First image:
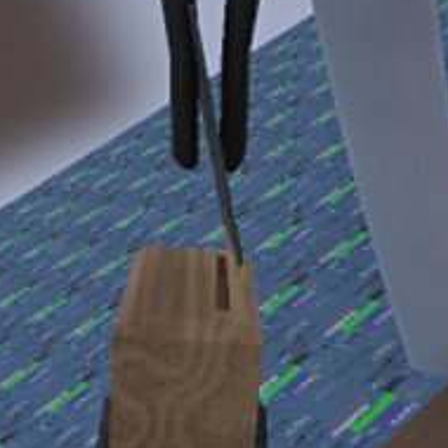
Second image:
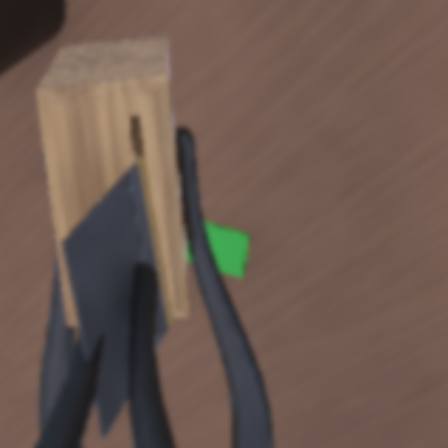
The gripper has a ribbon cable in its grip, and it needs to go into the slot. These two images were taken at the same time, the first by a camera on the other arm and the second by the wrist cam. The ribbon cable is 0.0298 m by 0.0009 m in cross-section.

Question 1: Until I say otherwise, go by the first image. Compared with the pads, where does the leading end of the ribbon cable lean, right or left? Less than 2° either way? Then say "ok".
right

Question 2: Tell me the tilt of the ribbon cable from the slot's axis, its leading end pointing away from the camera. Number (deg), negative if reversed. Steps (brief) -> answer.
If it were straight, the ribbon cable would be seen about 74° from end-on
It's seen about 72° from end-on
Its back end leans 74 - 72 = 2° towards the camera, so its leading end points away from the camera
So: 2

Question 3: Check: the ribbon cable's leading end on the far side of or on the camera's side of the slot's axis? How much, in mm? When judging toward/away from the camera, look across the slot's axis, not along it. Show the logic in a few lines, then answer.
The first image: leading end at (236, 262), slot at (222, 279)
The second image: leading end at (157, 238), slot at (144, 202)
Let g be the gap along the axis, d the offset away from the first image's camera, and s the offset to the right in the first image
s ≈ 2.0 mm
In the first image it looks 3.0 mm out along the axis: 0.95 g + 0.3 d = 3.0
In the second image it looks 5.9 mm out along the axis: 0.3 g - 0.95 d - 0.12 s = 5.9
Solving: g = 4.7 mm, d = -5.0 mm
So: camera's side, 5.0 mm

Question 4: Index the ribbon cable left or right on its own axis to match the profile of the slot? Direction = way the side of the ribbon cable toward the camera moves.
left

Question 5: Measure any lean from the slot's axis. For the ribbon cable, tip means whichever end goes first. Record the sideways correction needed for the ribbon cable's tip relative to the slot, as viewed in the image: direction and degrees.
Left, 14°

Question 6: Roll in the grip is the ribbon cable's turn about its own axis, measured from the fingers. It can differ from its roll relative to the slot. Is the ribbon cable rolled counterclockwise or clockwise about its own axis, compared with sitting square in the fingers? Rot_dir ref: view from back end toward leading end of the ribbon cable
counterclockwise
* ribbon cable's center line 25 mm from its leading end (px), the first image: (206, 106)
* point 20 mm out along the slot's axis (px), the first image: (230, 161)
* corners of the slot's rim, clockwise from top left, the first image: (216, 254), (226, 255), (229, 310), (217, 309)
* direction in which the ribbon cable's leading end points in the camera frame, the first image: [0.21, 0.89, 0.40]
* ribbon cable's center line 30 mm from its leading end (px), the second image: (104, 313)
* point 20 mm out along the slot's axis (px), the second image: (141, 241)
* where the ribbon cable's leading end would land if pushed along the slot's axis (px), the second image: (157, 229)
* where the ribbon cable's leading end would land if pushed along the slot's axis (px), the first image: (234, 289)
